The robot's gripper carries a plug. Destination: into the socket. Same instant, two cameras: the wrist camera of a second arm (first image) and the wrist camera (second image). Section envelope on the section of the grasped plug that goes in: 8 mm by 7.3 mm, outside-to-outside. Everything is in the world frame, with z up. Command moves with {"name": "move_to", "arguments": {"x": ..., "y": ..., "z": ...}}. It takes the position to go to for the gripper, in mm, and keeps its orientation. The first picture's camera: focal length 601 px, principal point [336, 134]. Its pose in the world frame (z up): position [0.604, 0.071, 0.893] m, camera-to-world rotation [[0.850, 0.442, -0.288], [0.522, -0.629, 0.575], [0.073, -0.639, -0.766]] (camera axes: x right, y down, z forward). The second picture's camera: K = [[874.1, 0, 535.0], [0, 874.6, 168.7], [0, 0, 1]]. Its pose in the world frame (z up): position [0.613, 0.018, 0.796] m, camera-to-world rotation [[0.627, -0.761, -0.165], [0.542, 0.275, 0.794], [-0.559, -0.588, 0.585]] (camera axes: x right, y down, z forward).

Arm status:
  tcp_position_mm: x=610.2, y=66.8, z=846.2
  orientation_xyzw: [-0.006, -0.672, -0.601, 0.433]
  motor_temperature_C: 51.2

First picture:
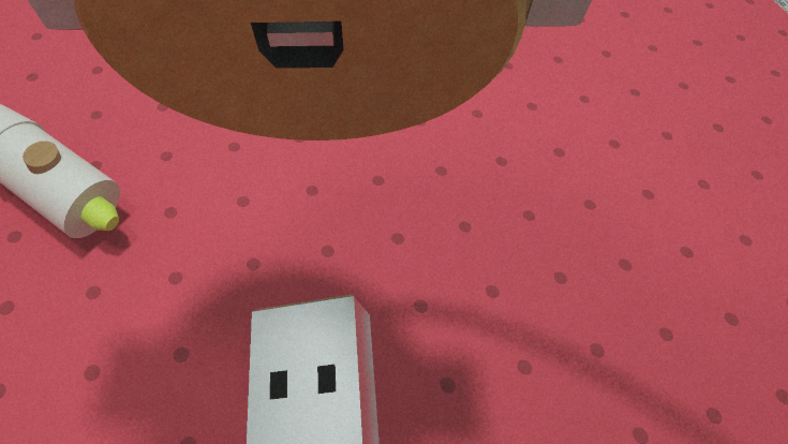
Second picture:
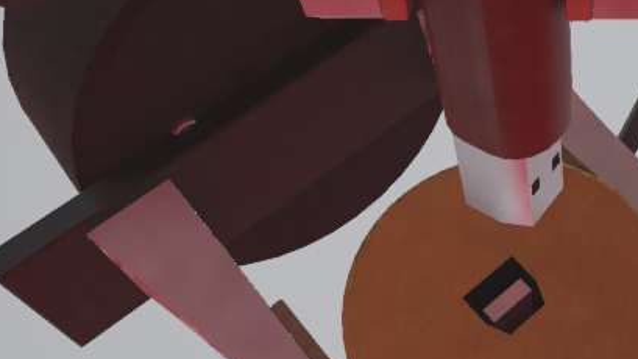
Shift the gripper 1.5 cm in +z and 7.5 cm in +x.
{"name": "move_to", "arguments": {"x": 685.2, "y": 66.8, "z": 861.2}}
